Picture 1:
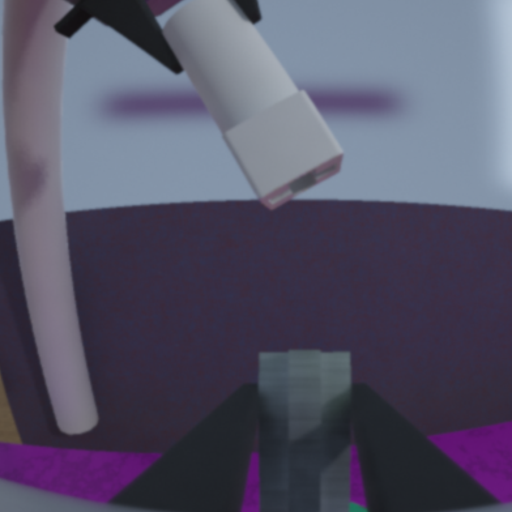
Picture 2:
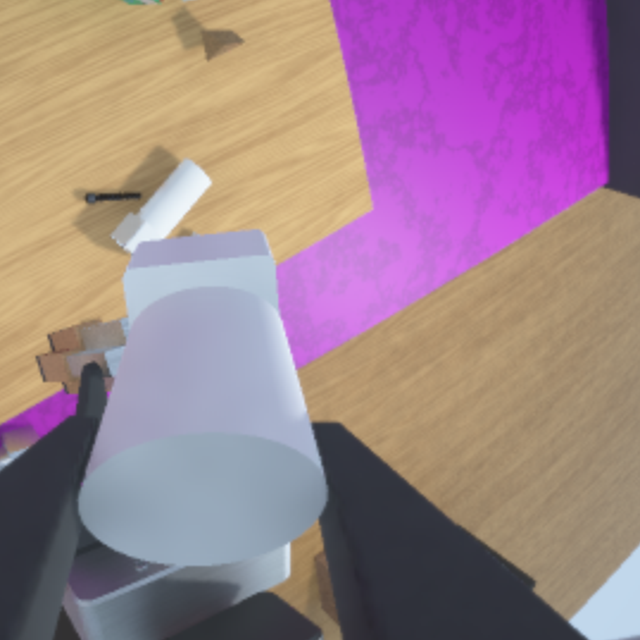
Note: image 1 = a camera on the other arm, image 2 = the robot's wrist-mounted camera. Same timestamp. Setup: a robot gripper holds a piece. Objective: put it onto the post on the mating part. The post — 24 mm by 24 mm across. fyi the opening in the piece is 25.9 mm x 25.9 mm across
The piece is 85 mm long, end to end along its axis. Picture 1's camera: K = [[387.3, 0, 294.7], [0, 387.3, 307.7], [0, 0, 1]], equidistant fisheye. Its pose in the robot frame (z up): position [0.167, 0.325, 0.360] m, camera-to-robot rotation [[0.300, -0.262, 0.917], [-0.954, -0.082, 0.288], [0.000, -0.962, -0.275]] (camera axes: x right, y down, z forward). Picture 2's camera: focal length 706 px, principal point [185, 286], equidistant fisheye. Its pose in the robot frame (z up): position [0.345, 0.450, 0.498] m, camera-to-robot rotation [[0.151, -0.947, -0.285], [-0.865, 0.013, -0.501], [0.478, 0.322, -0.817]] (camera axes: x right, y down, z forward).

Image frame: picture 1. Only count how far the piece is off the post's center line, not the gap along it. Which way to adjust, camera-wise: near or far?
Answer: Near.

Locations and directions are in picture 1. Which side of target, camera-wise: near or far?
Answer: Far.

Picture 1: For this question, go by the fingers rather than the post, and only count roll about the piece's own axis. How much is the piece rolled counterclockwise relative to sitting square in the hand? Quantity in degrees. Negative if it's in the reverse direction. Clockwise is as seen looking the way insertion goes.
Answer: 7

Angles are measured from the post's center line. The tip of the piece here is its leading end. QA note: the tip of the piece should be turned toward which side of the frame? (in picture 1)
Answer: Left

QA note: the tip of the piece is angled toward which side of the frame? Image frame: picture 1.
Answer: Right

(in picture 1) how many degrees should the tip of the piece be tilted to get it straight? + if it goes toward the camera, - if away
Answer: +17°

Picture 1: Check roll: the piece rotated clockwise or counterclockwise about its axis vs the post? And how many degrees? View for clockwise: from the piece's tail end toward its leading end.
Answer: 8° clockwise
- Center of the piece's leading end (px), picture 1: [303, 183]
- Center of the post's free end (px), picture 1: [304, 353]
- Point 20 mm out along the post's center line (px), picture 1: [304, 282]
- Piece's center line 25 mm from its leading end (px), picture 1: [268, 125]
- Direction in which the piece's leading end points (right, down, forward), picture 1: [0.49, 0.87, 0.09]
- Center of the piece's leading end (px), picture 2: [206, 297]
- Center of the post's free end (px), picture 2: [142, 352]
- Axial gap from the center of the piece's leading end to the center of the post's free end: 57.8 mm
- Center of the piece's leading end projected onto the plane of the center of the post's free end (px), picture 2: [131, 317]
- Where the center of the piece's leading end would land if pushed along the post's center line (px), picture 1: [304, 356]
